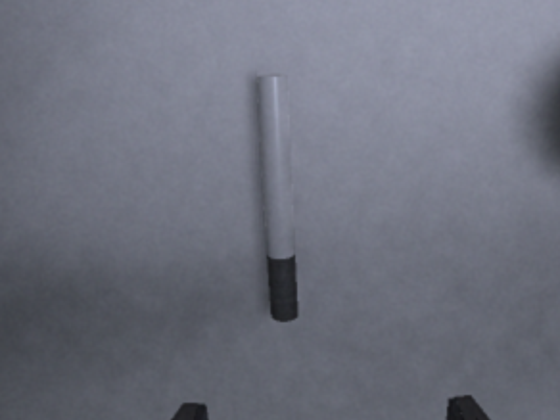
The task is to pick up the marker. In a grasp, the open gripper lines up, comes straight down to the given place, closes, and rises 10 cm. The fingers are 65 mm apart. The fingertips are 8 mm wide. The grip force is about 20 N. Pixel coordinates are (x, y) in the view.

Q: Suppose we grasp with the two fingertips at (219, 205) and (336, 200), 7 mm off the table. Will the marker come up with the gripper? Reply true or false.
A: true
